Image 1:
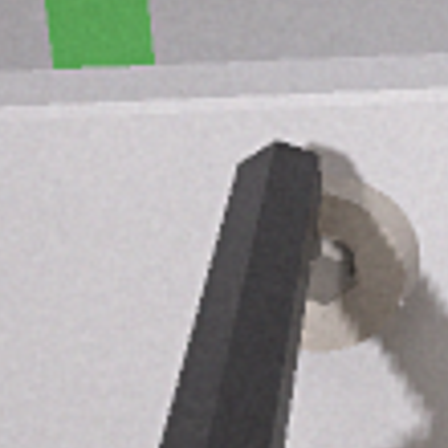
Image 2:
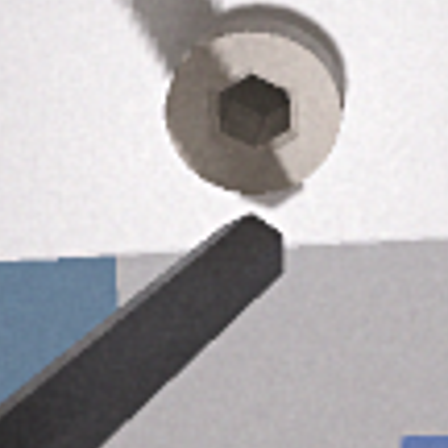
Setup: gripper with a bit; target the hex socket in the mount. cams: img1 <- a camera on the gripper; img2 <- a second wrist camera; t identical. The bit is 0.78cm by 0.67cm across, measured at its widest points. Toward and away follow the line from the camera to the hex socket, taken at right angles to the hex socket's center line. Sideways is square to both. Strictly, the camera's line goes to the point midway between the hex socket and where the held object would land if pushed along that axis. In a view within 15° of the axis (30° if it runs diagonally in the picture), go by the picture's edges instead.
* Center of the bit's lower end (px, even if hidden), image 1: [281, 175]
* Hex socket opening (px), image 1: [315, 272]
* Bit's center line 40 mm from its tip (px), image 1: [232, 408]
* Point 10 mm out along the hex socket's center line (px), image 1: [268, 320]
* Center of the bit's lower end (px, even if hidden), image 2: [254, 247]
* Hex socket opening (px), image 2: [253, 114]
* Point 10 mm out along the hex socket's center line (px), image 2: [241, 156]
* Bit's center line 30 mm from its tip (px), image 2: [87, 393]
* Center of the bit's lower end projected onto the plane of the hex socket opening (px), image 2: [259, 227]
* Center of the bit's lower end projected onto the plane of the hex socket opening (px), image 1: [301, 158]
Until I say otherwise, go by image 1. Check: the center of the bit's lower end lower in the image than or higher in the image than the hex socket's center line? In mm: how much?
Higher, 9.1 mm
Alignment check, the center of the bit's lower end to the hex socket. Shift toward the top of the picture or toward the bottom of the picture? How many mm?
Down, 9.1 mm
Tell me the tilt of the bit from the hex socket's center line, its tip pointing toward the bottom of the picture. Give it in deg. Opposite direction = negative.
-16
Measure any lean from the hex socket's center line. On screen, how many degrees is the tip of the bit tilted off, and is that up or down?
16°, up
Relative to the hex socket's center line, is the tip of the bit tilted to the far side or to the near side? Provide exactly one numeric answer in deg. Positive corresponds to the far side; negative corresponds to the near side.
+12
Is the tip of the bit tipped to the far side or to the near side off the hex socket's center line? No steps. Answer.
Far side
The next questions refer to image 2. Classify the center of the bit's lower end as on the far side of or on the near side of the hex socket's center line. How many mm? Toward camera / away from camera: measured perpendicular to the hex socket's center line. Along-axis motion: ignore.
Far side, 11.7 mm
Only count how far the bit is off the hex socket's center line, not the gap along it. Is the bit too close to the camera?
No.
